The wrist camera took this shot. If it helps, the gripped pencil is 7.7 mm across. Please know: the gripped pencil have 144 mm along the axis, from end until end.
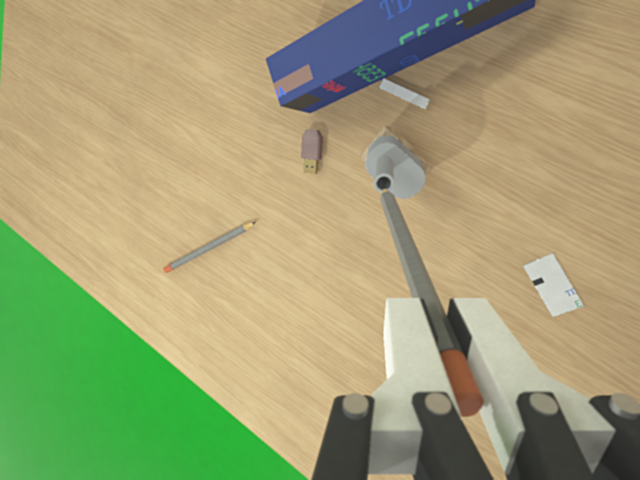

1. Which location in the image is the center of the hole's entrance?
(383, 183)

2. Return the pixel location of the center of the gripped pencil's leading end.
(383, 188)

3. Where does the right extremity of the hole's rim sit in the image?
(391, 183)

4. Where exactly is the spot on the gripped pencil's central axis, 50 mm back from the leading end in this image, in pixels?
(397, 226)

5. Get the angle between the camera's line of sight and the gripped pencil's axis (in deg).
20°

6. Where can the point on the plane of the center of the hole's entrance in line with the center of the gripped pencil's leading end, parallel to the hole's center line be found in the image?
(383, 183)

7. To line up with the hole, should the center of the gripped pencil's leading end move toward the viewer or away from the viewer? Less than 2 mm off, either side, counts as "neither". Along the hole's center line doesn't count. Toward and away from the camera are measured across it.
neither

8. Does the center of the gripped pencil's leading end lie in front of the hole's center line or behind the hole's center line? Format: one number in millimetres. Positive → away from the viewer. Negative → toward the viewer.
0.3

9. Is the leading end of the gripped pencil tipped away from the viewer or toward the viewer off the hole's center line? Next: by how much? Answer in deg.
away, 1°

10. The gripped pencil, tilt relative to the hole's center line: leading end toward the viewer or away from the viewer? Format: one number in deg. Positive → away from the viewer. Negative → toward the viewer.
1

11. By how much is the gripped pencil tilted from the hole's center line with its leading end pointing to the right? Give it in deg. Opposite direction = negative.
-8

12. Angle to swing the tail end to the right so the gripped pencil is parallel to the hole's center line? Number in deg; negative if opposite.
-8
